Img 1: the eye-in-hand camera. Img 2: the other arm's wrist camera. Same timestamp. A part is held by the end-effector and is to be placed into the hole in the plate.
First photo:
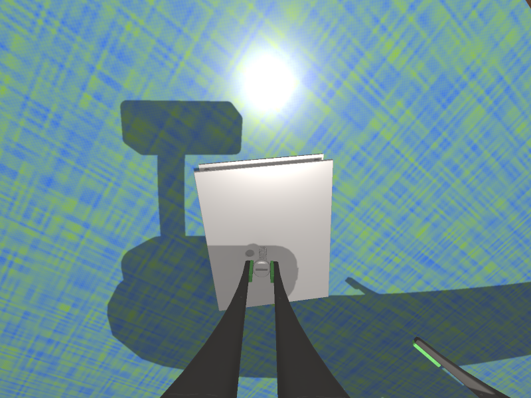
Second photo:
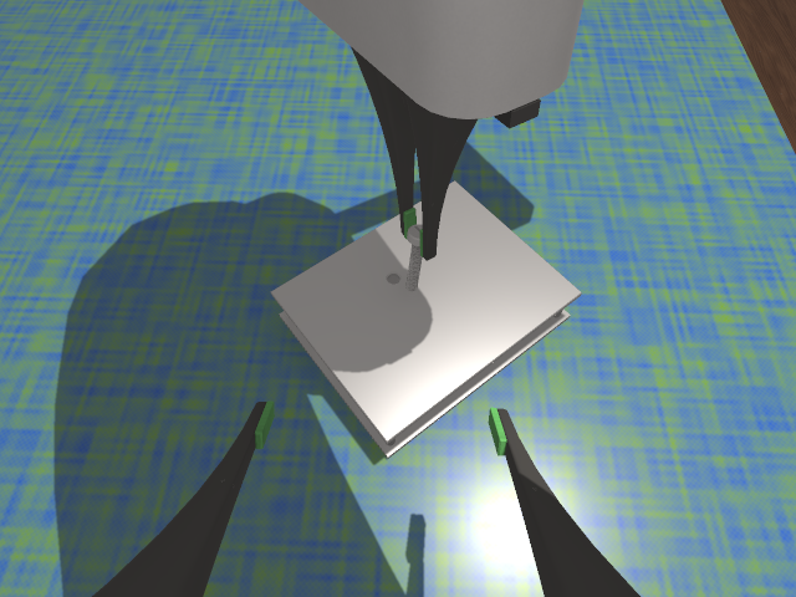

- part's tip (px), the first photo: [263, 249]
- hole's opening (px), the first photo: [249, 253]
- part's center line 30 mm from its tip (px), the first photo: [261, 265]
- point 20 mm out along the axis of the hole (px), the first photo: [251, 269]
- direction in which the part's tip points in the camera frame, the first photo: [0.01, -0.19, 0.98]
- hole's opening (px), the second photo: [393, 277]
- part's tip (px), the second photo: [411, 287]
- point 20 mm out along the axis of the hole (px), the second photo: [393, 254]
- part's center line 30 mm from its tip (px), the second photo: [418, 242]
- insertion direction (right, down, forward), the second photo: [0.01, 0.53, 0.85]
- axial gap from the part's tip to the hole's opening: 0.7 mm
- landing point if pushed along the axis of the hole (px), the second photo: [411, 288]
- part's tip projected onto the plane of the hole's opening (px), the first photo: [262, 248]

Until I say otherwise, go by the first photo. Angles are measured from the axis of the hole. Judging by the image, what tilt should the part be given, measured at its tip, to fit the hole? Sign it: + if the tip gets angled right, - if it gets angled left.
-5°

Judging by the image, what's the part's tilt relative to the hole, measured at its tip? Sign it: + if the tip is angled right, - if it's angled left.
5°

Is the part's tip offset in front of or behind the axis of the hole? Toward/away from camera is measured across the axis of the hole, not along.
in front

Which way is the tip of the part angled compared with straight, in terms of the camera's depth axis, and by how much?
Away from the camera, 12°

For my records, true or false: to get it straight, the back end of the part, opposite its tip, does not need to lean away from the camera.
False

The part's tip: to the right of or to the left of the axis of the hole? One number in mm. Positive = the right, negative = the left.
10.6

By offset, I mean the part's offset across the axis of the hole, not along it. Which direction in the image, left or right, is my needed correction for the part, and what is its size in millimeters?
Left, 10.6 mm
